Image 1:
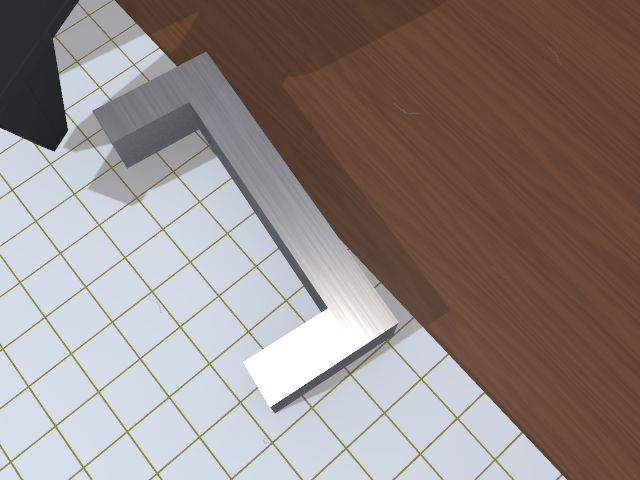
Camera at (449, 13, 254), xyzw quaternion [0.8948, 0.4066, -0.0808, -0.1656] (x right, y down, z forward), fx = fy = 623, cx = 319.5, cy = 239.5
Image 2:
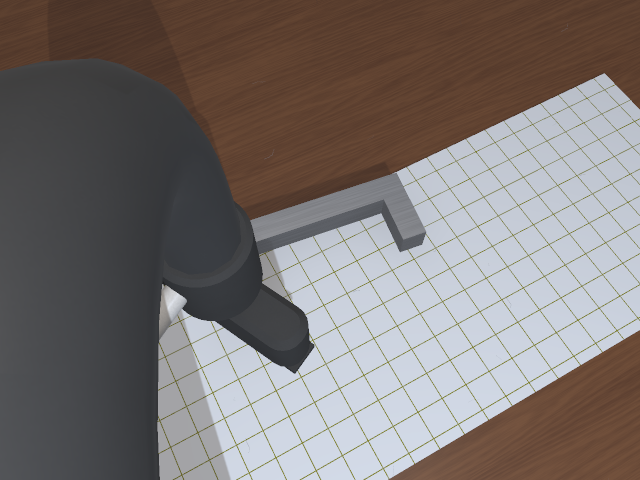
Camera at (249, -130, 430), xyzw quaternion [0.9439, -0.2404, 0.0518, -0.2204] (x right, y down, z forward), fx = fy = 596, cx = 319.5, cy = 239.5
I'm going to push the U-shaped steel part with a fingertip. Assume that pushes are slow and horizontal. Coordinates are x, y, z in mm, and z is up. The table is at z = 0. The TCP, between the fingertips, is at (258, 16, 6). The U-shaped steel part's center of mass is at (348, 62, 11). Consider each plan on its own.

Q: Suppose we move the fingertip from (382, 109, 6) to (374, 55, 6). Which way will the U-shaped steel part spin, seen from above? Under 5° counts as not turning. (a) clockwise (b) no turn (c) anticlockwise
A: a

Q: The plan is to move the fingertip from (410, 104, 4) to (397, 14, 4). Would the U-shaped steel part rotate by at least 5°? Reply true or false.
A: true

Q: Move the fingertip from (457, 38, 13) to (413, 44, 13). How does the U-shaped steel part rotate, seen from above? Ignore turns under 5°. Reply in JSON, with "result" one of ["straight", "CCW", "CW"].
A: {"result": "straight"}
